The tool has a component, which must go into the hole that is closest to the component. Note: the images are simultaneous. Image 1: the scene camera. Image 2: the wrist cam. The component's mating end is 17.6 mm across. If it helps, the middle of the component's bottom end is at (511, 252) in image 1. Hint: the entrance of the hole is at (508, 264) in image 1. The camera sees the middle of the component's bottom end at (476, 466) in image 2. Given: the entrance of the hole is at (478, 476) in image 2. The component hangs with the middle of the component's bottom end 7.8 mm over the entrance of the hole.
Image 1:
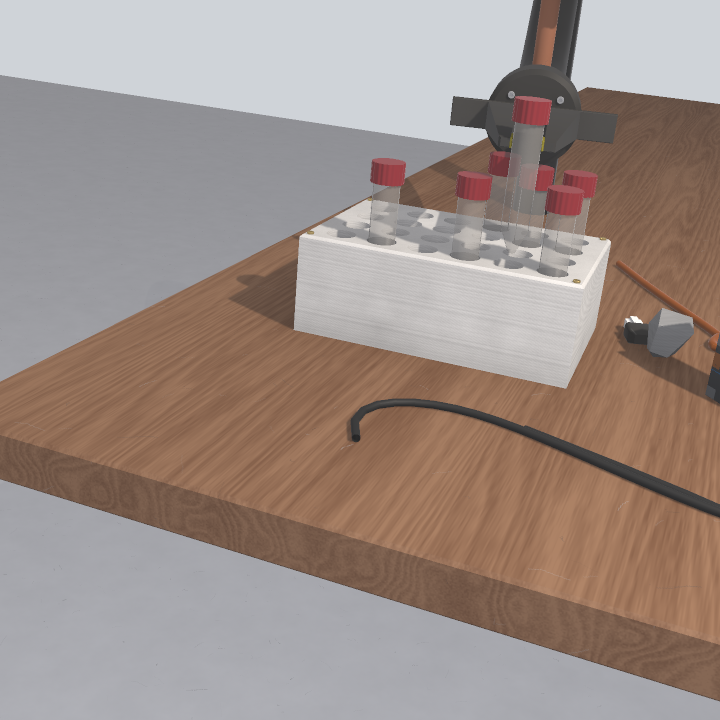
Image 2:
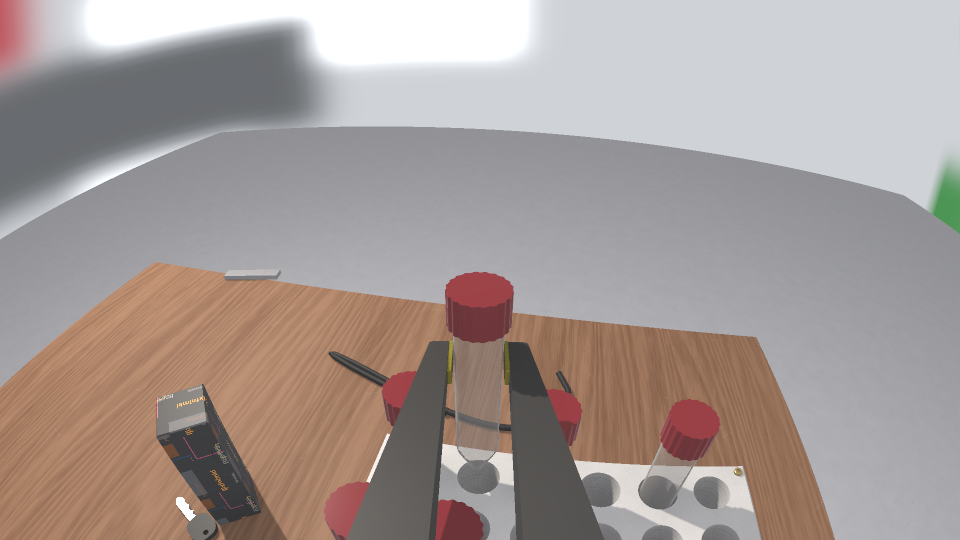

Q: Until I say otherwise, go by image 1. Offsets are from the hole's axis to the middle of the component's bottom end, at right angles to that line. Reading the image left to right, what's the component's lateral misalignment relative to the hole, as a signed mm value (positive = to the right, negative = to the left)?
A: +0.8 mm
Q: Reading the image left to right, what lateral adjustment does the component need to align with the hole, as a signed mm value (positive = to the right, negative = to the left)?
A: -0.8 mm
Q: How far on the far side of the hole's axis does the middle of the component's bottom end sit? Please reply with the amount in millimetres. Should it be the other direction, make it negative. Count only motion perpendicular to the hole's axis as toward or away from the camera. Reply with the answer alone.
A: -0.5
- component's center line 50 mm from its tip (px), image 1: (522, 173)
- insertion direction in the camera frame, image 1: [-0.08, 0.92, 0.38]
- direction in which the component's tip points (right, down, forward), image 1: [-0.08, 0.92, 0.38]
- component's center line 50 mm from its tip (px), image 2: (478, 389)
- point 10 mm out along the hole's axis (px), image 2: (478, 464)
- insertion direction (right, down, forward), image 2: [-0.01, 0.87, 0.49]
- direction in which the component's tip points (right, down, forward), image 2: [-0.01, 0.87, 0.49]
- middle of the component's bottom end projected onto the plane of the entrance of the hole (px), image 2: (476, 475)
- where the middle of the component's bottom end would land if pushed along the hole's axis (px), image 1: (509, 264)
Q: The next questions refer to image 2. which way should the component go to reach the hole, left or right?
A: right
